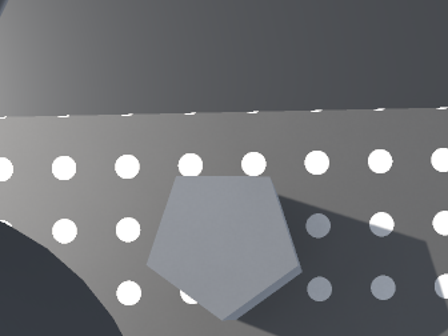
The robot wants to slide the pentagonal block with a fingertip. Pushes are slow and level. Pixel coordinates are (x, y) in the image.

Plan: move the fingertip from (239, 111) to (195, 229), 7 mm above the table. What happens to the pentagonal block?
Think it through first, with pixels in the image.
In the image, it goes mostly down.
The center of mass is at (229, 245). Projected to the push's height, it's at (233, 248).
The push's line passes left of the center of mass.
Pushing down, left of the center of mass, turns it counterclockwise.
Answer: It slides, and turns counterclockwise by about 30° (seen from above).
